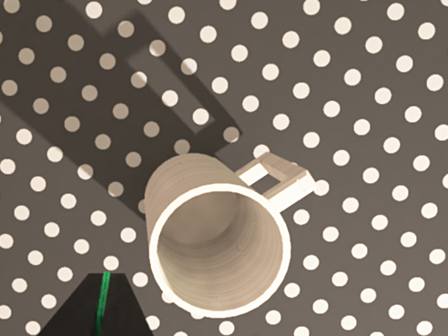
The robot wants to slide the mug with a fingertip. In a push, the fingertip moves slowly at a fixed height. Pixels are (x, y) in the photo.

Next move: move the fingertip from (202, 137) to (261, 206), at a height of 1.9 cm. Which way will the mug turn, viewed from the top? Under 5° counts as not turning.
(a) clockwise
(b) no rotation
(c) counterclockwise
a
